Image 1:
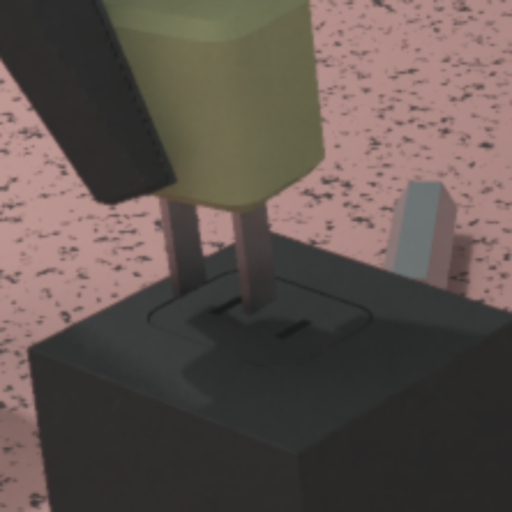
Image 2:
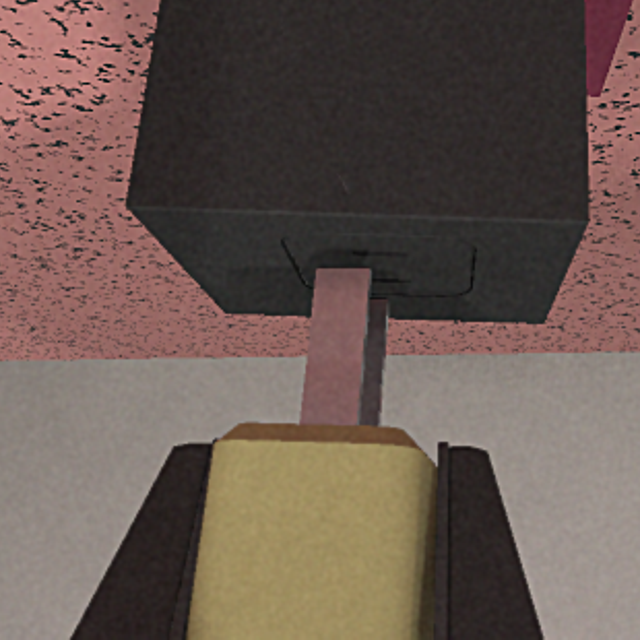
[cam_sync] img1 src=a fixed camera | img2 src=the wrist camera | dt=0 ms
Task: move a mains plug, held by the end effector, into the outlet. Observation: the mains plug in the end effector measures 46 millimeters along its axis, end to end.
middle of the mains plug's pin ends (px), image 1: [225, 298]
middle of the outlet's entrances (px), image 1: [260, 317]
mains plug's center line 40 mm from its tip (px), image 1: [190, 30]
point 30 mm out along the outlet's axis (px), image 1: [245, 123]
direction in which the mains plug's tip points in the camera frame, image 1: [0.03, 0.82, 0.57]
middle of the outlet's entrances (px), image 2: [383, 267]
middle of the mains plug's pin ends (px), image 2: [355, 283]
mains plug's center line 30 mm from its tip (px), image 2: [331, 546]
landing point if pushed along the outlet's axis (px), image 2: [357, 258]
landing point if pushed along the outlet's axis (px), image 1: [227, 317]
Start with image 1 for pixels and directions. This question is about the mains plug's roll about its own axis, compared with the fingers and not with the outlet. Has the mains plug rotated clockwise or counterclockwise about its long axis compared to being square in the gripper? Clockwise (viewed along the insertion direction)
counterclockwise
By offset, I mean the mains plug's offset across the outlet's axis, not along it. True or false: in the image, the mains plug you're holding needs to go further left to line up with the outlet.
False
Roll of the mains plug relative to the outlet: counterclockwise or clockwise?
counterclockwise
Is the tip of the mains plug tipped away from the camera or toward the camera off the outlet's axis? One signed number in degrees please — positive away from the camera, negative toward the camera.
-1
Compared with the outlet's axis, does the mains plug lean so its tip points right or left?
right
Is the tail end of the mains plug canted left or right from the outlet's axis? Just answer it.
left
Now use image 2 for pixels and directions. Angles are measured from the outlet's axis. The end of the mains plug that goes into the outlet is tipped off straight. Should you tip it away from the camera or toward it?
toward
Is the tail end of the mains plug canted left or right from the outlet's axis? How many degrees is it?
left, 1°
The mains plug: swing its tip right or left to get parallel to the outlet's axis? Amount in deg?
left, 1°
